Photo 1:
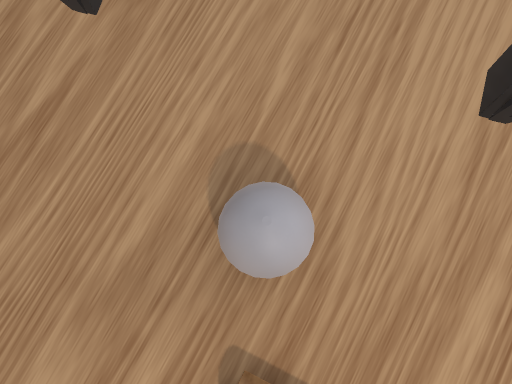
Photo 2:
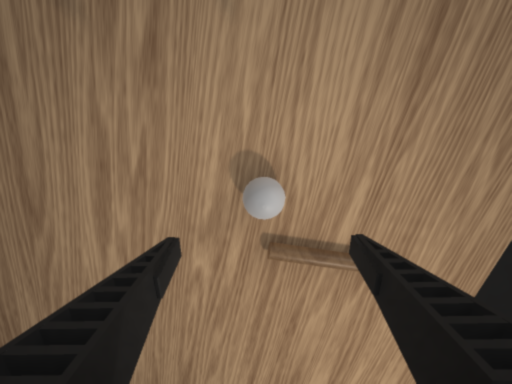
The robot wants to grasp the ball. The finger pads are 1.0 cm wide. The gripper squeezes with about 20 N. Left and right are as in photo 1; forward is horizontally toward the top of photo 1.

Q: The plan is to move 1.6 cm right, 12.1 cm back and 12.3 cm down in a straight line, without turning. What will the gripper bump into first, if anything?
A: The rod
